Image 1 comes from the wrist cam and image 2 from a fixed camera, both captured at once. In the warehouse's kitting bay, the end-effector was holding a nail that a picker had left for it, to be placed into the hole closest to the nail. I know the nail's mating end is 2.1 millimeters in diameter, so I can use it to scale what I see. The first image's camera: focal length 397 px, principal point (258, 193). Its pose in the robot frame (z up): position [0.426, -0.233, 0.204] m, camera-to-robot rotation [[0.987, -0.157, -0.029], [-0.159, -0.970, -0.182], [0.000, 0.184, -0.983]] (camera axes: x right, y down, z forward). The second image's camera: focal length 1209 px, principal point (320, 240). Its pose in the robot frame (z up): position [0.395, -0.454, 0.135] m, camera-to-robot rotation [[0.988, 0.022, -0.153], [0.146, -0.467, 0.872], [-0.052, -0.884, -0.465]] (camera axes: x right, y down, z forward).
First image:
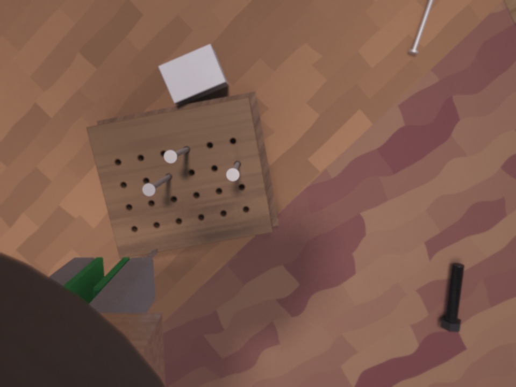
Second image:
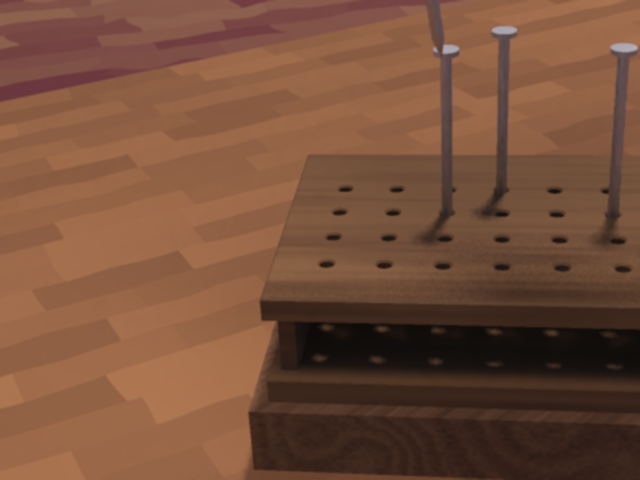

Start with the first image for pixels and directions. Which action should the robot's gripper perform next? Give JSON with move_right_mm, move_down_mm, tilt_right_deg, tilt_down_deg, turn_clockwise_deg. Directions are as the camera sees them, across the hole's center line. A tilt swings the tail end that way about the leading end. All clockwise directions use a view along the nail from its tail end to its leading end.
{"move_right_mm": 0.0, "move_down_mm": -0.2, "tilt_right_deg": 8, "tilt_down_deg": -2, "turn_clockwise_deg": 0}
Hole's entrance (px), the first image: (178, 221)
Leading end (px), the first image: (157, 249)
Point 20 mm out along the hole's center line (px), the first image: (168, 234)
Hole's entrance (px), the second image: (442, 265)
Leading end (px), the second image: (441, 56)
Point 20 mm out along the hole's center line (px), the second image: (442, 158)
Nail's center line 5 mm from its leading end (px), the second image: (436, 26)
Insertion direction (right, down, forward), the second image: [0.05, 0.88, 0.46]
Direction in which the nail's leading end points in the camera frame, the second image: [0.20, 0.87, 0.44]
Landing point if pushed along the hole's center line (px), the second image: (442, 265)
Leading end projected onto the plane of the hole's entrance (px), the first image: (178, 221)
